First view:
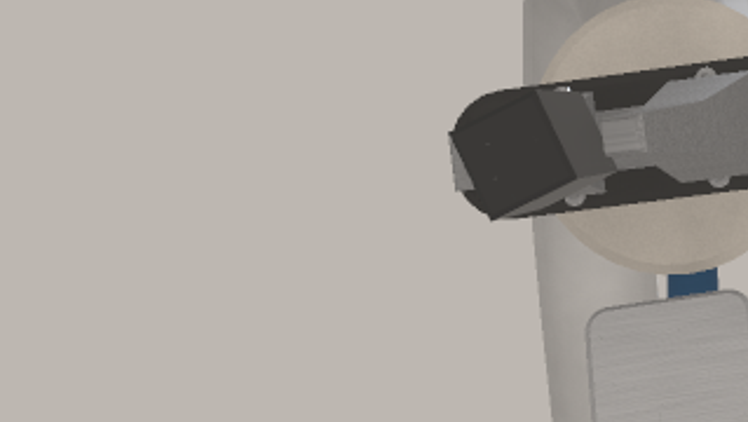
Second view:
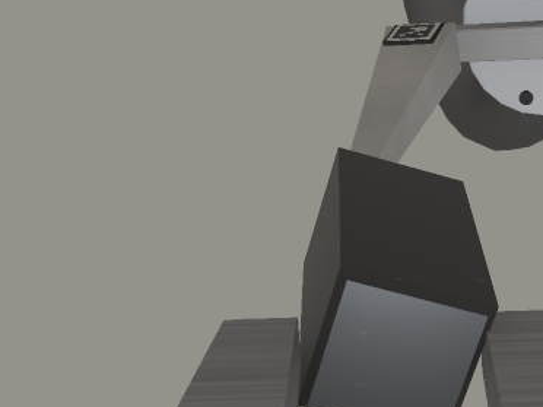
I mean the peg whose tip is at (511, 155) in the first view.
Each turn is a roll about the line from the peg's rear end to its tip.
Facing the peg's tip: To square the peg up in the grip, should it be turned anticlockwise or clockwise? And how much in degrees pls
clockwise, 18 deg
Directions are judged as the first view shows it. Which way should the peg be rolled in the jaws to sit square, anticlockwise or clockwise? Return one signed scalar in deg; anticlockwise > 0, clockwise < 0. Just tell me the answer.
-18
